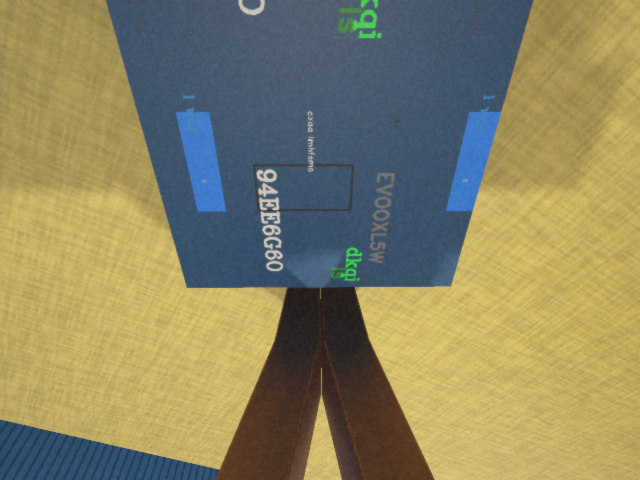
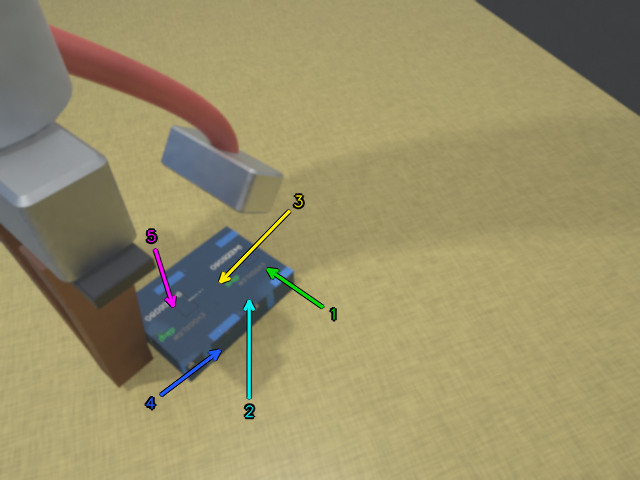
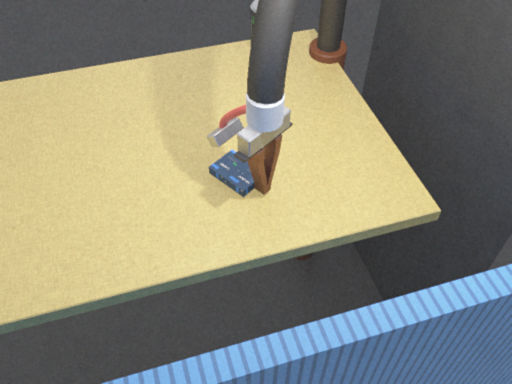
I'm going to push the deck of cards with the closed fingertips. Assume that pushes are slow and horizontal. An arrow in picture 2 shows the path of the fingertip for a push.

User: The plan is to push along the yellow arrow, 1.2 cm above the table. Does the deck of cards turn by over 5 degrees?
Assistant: No.
